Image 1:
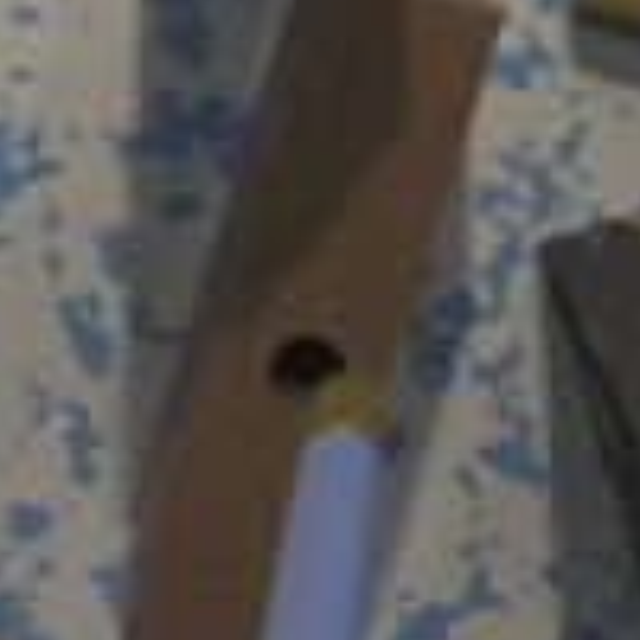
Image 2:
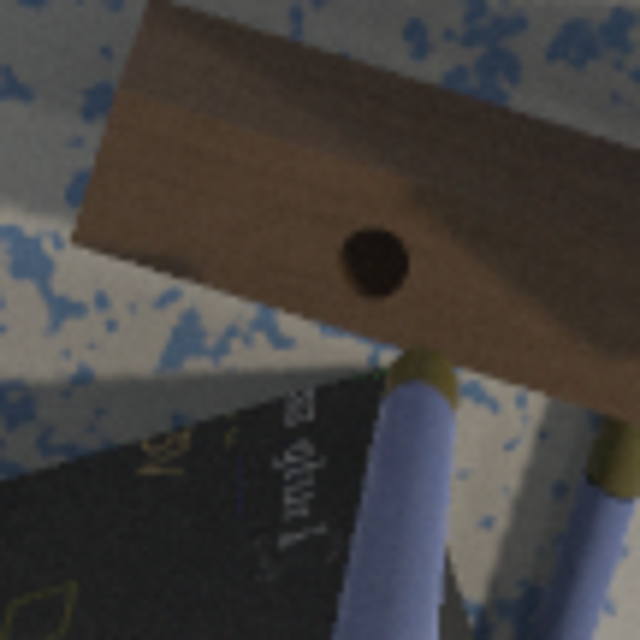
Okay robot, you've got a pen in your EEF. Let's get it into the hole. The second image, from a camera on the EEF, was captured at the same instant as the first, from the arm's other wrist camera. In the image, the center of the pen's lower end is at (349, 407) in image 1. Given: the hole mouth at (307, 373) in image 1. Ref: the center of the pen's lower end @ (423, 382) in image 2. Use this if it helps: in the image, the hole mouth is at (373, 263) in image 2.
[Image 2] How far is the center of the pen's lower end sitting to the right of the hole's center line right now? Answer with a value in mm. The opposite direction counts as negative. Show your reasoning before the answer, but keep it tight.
Leading end at (423, 382), hole at (373, 263)
Gap along the axis ≈ 20.8 mm
Pushed straight in, it lands at (413, 291)
Its miss has a component of 37.6 px to the right
Scale that way ≈ 7.36 px/mm
Offset = 37.6 / 7.36 = 5.1 mm
Answer: 5.1

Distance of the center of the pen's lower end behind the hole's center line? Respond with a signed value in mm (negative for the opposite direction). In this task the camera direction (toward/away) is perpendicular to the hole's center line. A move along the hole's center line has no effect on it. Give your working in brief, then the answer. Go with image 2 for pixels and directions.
Image 2: leading end at (423, 382), hole at (373, 263)
Image 1: leading end at (349, 407), hole at (307, 373)
Let g be the gap along the axis, d the offset away from image 2's camera, and s the offset to the right in image 2
s ≈ 5.1 mm
In image 2 it looks 13.2 mm out along the axis: 0.46 g + 0.89 d - 0.02 s = 13.2
In image 1 it looks 4.4 mm across the axis (right is positive): 1.0 d + 0.03 s = 4.4
Solving: g = 20.7 mm, d = 4.2 mm
Answer: 4.2

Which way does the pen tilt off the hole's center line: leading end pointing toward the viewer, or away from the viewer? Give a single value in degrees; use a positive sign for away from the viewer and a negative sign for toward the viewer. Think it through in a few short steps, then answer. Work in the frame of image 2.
If it were straight, the pen would be seen about 31° from end-on
It's seen about 22° from end-on
Its rear end leans 31 - 22 = 9° toward the viewer, so its leading end points away from the viewer
Answer: 9
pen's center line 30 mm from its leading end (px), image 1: (321, 586)
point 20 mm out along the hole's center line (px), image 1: (316, 451)
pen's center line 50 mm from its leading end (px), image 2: (388, 615)
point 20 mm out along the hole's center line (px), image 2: (378, 347)
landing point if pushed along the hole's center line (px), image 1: (337, 331)
